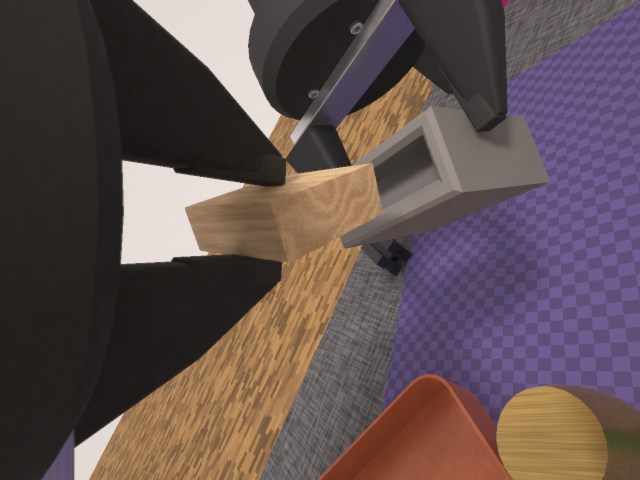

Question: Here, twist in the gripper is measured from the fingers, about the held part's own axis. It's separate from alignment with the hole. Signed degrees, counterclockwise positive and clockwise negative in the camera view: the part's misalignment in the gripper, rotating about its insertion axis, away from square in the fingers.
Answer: 2°

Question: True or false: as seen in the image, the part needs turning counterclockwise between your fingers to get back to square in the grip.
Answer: False

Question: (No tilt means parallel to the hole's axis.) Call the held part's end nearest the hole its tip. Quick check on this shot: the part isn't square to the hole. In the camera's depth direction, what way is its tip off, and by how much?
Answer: Away from the camera, 5°

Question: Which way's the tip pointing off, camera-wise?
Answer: Away from the camera.

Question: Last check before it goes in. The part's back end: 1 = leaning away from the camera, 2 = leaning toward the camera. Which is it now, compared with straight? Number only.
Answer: 2

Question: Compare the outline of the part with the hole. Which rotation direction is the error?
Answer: Clockwise

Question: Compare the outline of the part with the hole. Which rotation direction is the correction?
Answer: Counterclockwise

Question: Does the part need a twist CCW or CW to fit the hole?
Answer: It needs a 21° twist CCW.

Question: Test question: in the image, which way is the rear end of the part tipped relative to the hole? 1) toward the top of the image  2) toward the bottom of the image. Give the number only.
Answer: 2

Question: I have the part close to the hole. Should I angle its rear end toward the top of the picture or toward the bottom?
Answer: Top

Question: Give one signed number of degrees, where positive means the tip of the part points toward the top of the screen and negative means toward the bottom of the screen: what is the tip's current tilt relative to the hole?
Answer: 13
